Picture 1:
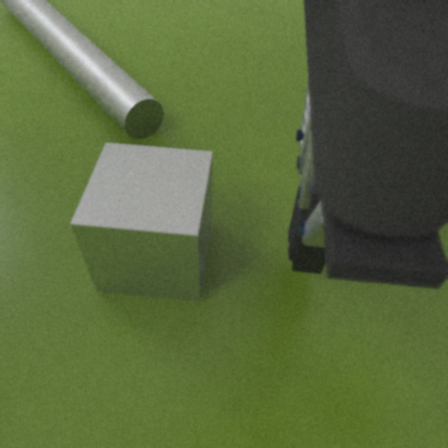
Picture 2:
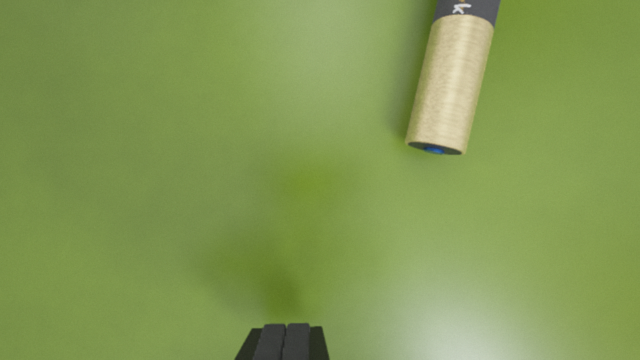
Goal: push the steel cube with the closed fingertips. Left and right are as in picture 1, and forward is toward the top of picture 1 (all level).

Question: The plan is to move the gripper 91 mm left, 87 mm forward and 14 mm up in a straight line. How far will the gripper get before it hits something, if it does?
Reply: About 43 mm
